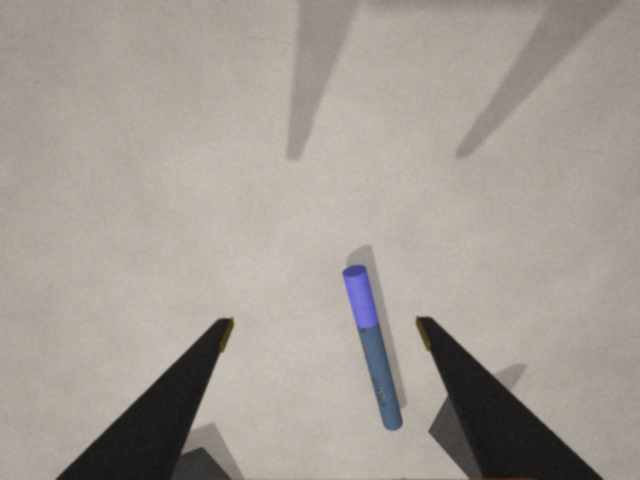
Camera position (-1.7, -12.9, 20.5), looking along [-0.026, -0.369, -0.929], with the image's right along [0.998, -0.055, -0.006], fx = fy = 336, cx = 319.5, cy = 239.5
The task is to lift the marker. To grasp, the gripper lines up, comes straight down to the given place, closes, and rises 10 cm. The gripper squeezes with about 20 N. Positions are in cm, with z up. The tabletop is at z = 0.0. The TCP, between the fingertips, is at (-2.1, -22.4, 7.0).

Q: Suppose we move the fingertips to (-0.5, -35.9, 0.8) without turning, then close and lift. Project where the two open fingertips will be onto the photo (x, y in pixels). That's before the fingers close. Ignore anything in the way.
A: (297, 415) and (406, 415)

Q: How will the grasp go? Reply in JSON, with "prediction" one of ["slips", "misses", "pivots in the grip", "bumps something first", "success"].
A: {"prediction": "success"}

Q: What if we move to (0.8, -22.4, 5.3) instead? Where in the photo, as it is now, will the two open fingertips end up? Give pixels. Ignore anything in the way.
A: (296, 300) and (463, 298)

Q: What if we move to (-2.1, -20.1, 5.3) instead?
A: (235, 262) and (409, 260)

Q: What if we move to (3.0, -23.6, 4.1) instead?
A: (338, 304) and (492, 303)

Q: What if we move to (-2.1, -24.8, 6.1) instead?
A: (244, 349) and (409, 348)

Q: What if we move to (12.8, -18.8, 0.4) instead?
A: (491, 197) and (635, 196)

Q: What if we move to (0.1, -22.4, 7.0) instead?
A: (278, 319) and (460, 317)

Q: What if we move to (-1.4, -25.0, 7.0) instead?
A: (254, 363) and (426, 362)
